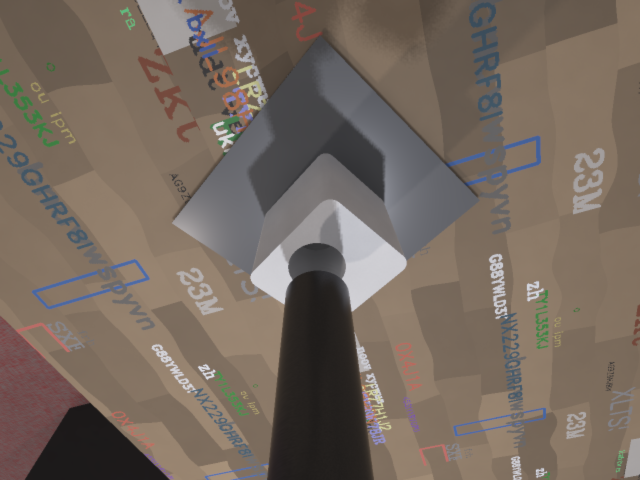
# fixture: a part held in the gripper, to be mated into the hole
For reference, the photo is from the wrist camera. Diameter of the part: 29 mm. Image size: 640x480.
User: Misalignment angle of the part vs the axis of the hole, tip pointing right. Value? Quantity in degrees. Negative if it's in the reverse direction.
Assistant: 0.0

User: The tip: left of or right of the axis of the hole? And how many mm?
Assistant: 0 mm
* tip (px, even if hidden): (317, 293)
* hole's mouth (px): (317, 267)
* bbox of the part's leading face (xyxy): [290, 271, 344, 314]
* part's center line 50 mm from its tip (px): (318, 386)
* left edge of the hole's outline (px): (288, 268)
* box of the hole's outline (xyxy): [288, 243, 345, 290]
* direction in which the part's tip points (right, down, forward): [-0.02, -0.51, 0.86]
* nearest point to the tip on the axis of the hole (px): (317, 293)
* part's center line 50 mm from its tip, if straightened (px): (318, 386)
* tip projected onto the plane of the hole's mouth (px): (316, 267)
